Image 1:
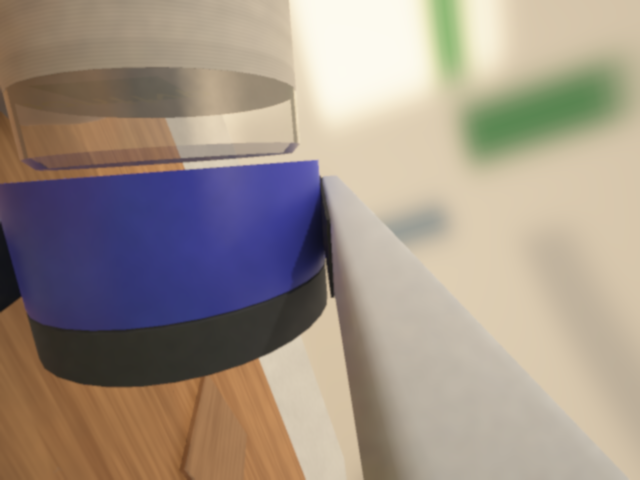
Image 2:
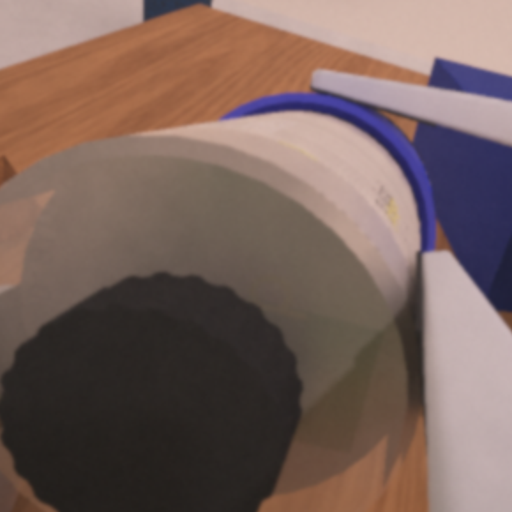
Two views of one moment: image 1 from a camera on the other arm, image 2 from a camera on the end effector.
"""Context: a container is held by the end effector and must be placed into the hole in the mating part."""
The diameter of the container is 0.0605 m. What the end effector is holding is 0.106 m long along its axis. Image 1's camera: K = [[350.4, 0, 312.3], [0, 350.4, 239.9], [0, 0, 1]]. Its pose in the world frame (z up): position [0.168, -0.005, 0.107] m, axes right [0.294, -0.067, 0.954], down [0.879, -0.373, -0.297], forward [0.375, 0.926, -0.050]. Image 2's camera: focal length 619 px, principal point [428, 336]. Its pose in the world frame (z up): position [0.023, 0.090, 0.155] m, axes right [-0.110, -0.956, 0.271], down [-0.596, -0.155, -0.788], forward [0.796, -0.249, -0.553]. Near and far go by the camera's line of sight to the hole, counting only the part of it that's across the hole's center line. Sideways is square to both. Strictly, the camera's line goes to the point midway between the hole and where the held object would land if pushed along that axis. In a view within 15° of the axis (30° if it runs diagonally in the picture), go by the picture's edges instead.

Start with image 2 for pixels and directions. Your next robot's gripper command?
It's lined up and straight, so slide it straight in.
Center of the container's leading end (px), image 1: [178, 161]
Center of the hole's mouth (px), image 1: [177, 170]
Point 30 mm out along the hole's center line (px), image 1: [157, 37]
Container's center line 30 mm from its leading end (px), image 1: [157, 26]
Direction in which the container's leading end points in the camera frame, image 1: [0.07, 0.97, 0.23]
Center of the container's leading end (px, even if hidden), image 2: [306, 231]
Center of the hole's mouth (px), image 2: [306, 231]
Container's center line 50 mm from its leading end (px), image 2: [262, 286]
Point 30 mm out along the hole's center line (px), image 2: [284, 259]
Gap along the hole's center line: 2.1 mm
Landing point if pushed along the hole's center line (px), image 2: [307, 230]
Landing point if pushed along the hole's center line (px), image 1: [179, 170]
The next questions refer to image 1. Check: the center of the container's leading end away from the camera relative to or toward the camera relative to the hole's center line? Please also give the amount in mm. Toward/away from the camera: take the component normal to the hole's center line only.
Toward, 0.3 mm
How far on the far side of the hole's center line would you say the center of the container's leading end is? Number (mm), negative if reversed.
-0.3
